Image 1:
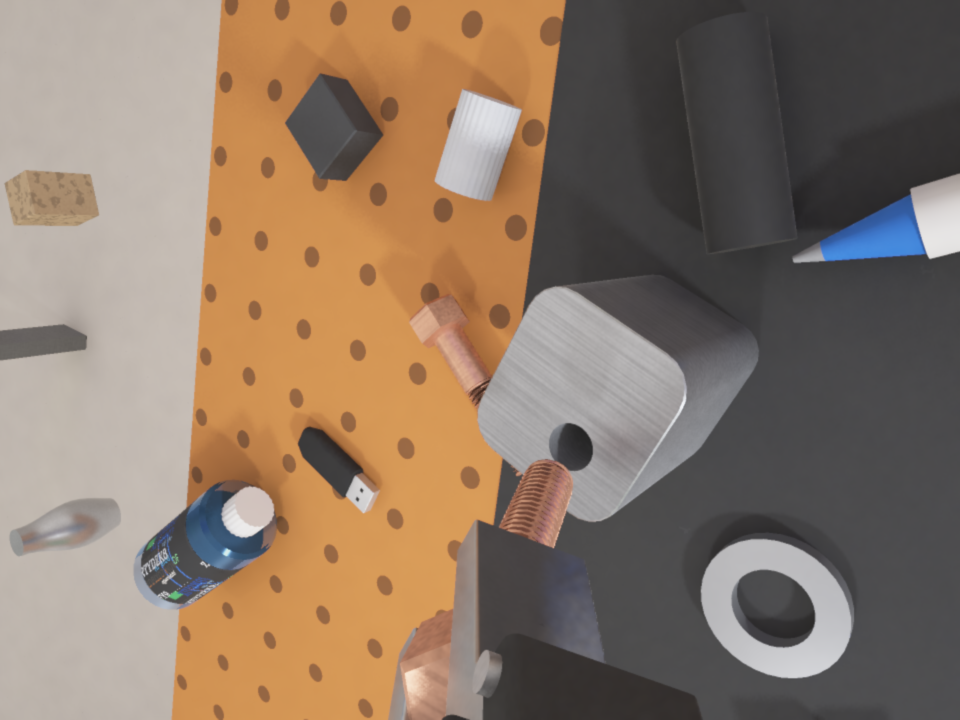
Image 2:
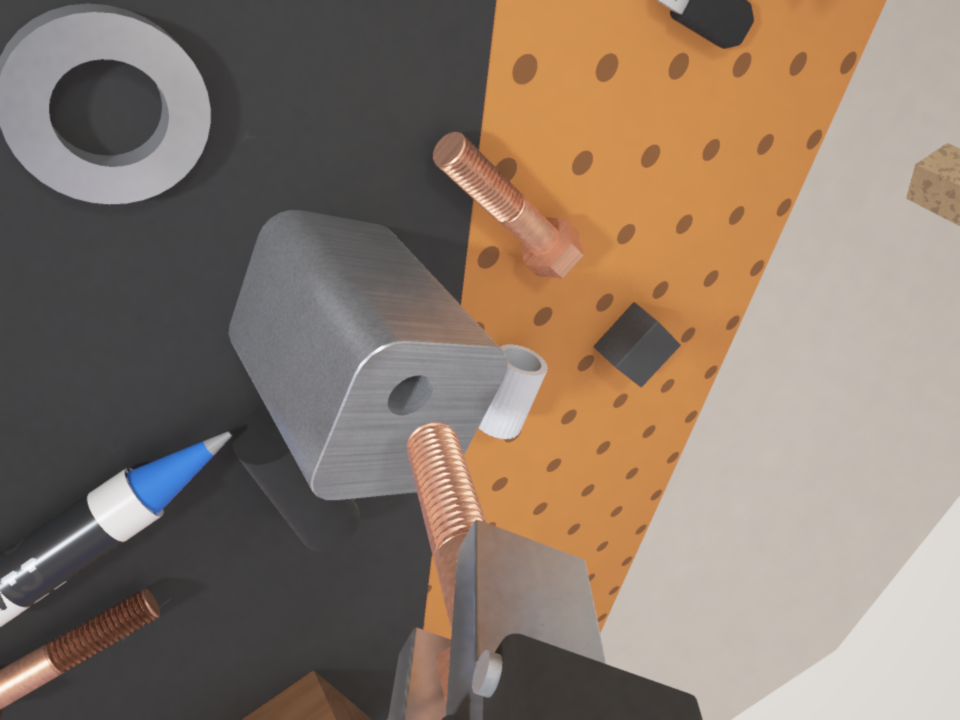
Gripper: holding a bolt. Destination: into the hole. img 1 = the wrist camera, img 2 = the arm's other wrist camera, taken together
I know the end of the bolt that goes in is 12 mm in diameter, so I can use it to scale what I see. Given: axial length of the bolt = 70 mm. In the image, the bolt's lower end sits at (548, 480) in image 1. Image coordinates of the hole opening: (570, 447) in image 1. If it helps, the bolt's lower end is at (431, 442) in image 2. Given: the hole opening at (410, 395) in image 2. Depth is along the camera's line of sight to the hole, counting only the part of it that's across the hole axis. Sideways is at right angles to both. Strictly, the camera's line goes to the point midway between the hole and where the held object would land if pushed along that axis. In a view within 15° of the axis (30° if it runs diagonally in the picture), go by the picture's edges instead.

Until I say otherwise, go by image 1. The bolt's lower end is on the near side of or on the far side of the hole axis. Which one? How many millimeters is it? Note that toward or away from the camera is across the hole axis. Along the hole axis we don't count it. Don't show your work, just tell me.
Near side, 1 mm
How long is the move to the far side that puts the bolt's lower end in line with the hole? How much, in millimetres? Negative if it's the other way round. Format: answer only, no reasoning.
1
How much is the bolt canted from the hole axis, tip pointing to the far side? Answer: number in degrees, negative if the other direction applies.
9
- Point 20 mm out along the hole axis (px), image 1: (531, 467)
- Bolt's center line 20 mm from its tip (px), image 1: (530, 527)
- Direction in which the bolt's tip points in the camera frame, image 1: [0.27, -0.34, 0.90]
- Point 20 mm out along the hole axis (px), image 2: (450, 448)
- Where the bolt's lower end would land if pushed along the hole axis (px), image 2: (395, 392)
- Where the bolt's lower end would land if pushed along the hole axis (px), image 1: (583, 461)
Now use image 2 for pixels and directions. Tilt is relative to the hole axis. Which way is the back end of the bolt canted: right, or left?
It's canted left.
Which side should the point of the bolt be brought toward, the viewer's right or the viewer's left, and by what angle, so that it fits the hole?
The viewer's left, 12°
